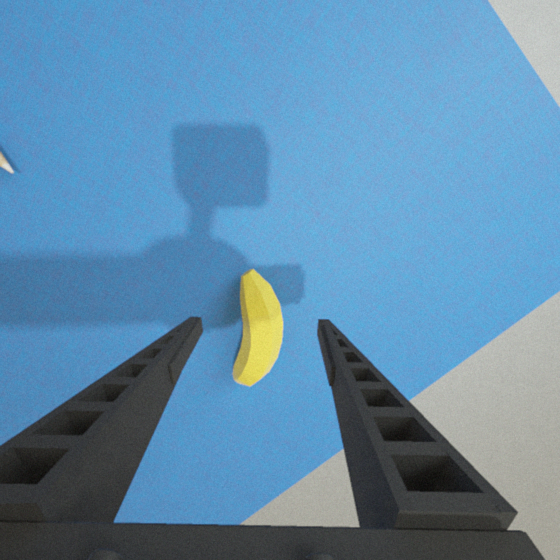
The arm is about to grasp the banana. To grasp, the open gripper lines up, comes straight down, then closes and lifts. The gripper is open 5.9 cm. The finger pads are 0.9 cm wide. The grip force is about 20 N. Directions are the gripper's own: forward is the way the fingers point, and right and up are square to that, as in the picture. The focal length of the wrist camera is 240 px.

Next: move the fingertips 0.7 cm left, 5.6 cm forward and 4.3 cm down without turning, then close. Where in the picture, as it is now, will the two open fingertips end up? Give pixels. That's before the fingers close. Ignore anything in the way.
(221, 334) and (295, 335)

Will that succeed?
Yes.

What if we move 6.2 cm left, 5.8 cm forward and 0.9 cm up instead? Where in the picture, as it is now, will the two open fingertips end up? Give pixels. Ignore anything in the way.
(140, 269) and (221, 271)

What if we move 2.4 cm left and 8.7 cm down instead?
(178, 440) and (270, 442)

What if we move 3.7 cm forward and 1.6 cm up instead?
(218, 271) and (311, 273)

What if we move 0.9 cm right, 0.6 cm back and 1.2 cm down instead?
(219, 351) and (334, 353)

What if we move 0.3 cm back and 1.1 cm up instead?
(198, 308) and (319, 311)

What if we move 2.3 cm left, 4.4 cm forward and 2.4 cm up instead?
(185, 255) and (275, 257)

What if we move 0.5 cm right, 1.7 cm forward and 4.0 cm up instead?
(215, 240) and (328, 242)

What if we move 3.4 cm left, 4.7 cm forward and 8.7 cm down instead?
(189, 385) and (261, 386)
